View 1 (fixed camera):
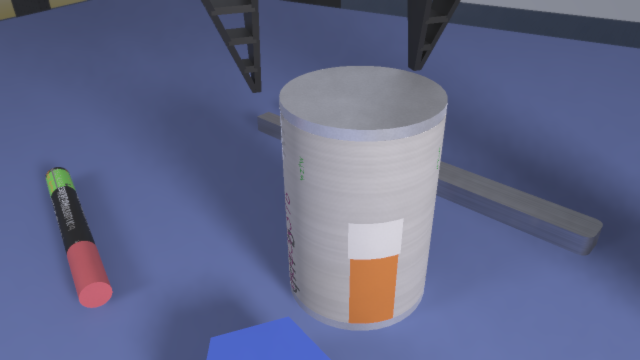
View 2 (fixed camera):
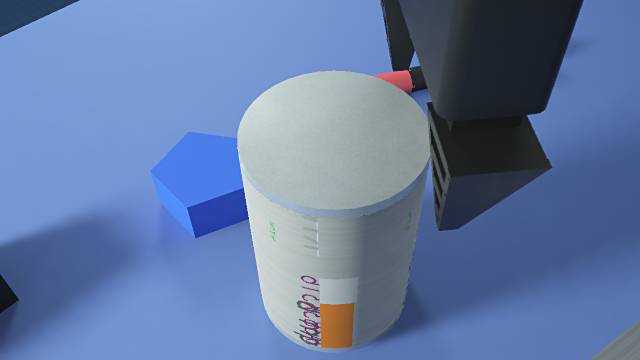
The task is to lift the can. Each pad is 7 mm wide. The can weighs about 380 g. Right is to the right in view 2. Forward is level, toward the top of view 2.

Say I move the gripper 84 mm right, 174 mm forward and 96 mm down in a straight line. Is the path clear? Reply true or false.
true
